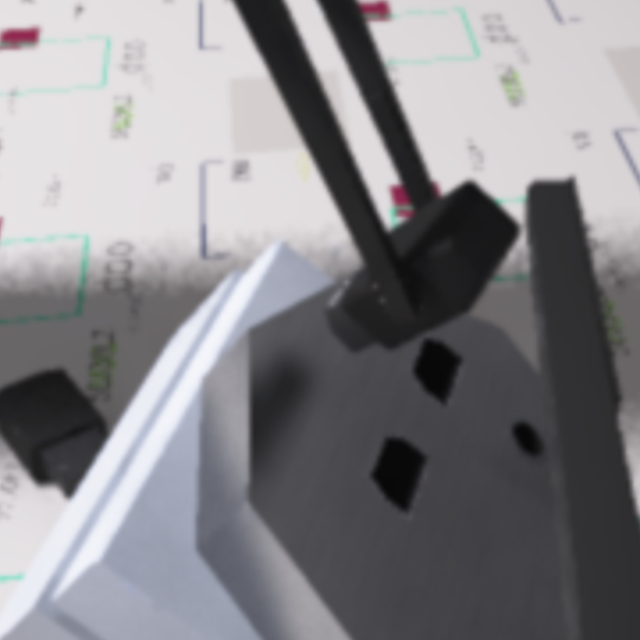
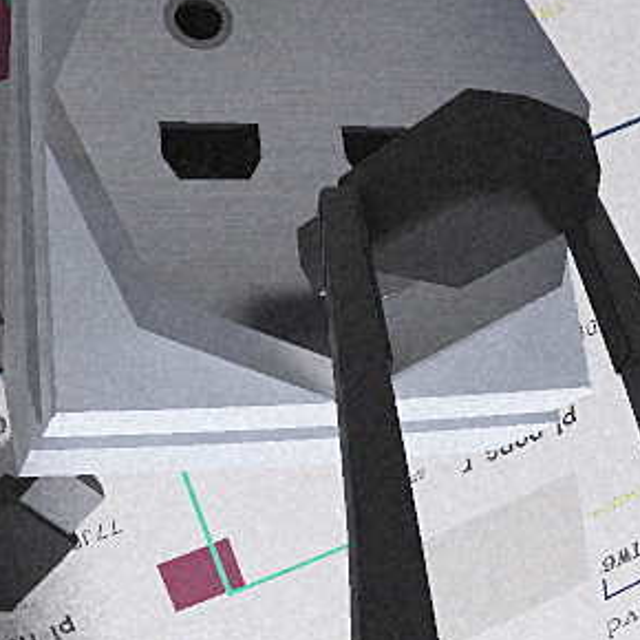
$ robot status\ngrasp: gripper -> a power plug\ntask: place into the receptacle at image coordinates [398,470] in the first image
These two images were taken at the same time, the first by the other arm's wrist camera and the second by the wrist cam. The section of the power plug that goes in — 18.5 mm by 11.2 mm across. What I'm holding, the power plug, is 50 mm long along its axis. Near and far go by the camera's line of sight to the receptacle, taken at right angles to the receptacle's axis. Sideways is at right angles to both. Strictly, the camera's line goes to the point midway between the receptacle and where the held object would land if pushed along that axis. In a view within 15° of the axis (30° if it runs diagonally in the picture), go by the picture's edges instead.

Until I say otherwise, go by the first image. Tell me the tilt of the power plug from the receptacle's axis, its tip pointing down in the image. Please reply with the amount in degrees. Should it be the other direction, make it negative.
-9
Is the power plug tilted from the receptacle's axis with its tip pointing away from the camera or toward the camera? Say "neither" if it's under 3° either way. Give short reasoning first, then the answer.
If it were straight, the power plug would be seen about 51° from end-on
It's seen about 34° from end-on
Its back end leans 51 - 34 = 17° toward the camera, so its tip points away from the camera
So: Away
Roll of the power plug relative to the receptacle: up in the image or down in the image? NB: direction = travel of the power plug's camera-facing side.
Up
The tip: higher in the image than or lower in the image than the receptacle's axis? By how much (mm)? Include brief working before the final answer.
Tip at (357, 307), receptacle at (398, 470)
Gap along the axis ≈ 13.7 mm
Pushed straight in, it lands at (322, 340)
Its miss has a component of 147.4 px up in the image
Scale that way ≈ 4.55 px/mm
Offset = 147.4 / 4.55 = 32.4 mm
So: 32.4 mm higher
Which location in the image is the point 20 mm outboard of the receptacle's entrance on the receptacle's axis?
(454, 425)
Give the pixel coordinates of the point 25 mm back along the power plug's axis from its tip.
(416, 274)
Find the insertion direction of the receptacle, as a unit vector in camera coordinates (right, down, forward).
[-0.55, 0.58, 0.60]
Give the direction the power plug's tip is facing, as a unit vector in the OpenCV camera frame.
[-0.47, 0.32, 0.82]
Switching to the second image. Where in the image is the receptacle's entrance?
(390, 154)
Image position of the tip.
(342, 269)
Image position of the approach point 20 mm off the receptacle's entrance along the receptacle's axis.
(430, 107)
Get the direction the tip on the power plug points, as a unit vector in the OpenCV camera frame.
[-0.50, 0.40, 0.77]
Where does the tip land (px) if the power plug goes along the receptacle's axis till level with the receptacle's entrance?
(317, 294)
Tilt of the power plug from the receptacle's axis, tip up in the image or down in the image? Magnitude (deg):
5° down
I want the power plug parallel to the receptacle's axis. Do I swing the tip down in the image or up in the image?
Up
